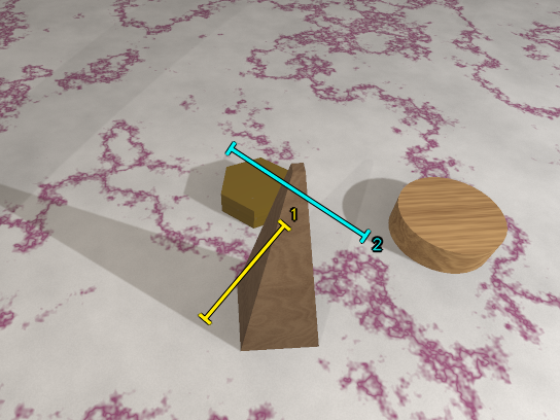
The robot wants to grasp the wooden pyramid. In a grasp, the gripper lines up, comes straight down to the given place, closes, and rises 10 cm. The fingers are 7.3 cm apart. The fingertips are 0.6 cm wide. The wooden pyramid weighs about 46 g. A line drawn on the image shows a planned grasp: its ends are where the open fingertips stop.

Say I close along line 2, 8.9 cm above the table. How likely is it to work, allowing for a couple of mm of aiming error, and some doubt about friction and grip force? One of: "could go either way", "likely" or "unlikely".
unlikely
